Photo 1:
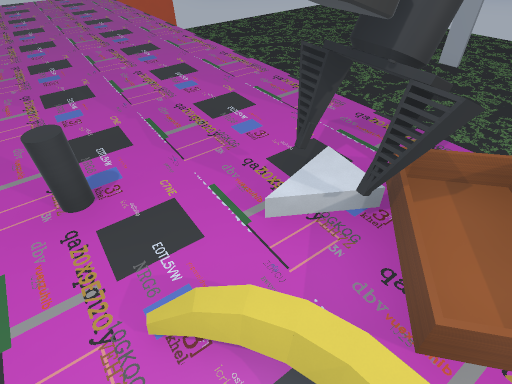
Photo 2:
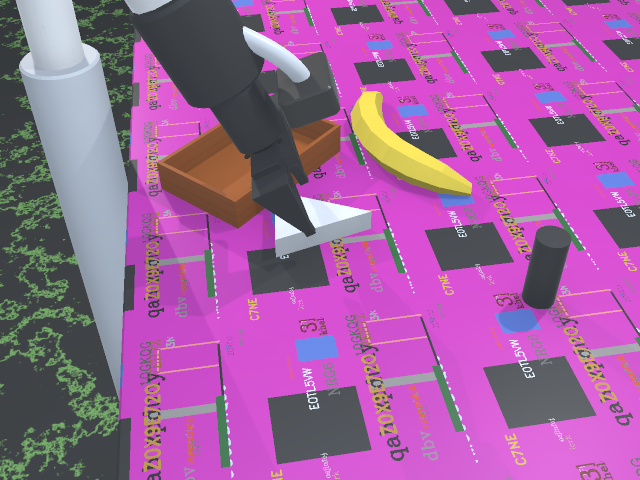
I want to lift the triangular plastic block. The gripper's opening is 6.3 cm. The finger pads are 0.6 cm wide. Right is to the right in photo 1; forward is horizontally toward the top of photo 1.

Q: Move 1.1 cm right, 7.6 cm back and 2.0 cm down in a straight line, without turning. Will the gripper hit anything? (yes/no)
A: yes
